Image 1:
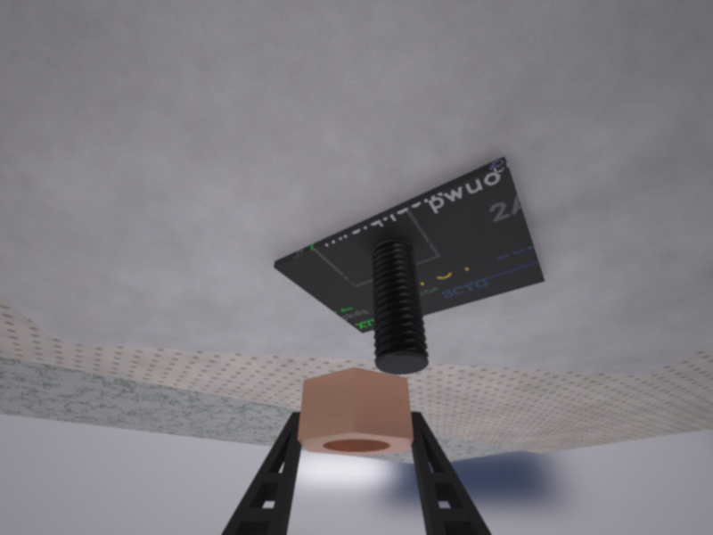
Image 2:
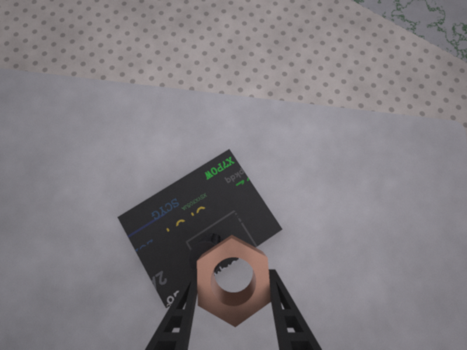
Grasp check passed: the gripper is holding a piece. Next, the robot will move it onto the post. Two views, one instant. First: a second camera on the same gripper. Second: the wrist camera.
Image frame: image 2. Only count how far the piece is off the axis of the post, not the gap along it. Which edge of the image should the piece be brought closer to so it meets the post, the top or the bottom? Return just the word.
top
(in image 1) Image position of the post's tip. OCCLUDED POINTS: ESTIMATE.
[401, 365]
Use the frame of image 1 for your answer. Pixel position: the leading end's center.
[356, 388]
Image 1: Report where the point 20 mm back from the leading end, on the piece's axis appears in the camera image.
[356, 444]
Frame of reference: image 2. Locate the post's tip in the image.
[204, 258]
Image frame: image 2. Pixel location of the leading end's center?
[233, 271]
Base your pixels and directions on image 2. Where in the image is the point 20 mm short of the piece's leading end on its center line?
[233, 280]
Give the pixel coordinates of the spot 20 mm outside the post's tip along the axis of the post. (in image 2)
[200, 265]
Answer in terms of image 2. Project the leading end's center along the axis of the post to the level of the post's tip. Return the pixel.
[233, 266]
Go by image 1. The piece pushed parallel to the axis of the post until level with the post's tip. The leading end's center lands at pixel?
[356, 360]
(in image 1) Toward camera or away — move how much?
6.8 mm away from the camera.
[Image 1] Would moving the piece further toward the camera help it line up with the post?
No
